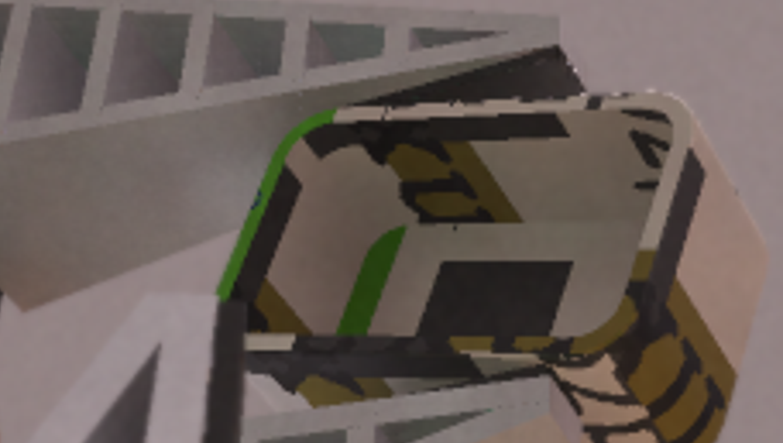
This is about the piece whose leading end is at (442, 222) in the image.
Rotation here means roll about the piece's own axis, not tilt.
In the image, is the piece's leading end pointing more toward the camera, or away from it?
toward
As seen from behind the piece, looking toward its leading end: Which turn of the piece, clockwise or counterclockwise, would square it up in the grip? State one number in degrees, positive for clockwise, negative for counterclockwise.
16
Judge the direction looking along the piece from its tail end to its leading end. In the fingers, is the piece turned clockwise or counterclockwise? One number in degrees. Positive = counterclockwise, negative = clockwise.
16
